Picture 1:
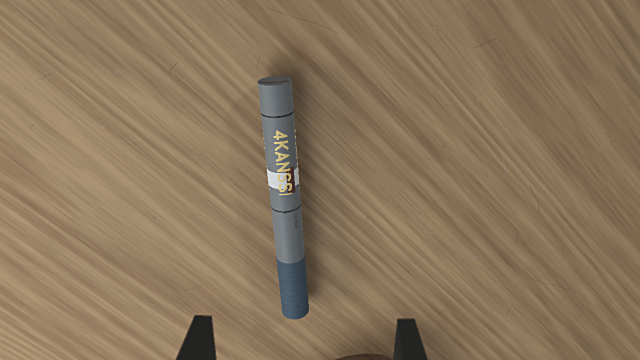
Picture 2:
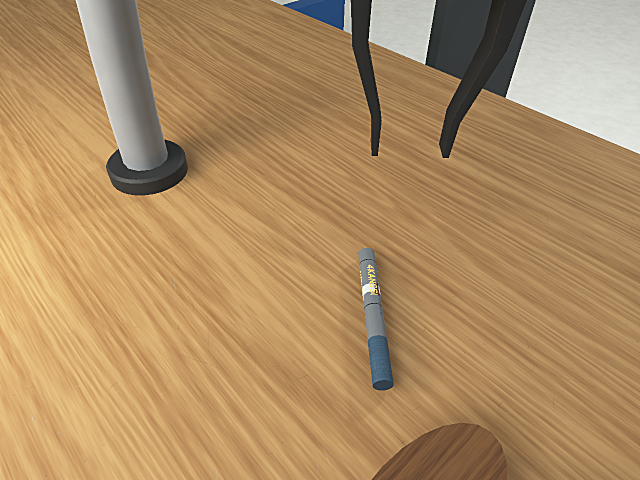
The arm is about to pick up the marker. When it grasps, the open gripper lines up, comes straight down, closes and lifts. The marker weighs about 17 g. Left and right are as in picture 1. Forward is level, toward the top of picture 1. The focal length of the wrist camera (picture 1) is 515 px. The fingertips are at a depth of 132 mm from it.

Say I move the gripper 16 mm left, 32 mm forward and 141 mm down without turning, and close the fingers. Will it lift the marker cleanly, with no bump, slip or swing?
Yes

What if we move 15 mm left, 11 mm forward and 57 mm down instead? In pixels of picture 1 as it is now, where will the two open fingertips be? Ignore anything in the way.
[200, 197] and [333, 199]

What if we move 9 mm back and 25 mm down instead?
[233, 306] and [382, 308]

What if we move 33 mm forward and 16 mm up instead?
[184, 276] and [414, 280]

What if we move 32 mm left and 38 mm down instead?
[139, 254] and [281, 256]

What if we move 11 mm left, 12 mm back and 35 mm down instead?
[206, 289] and [346, 292]

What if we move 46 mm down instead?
[241, 241] and [377, 243]
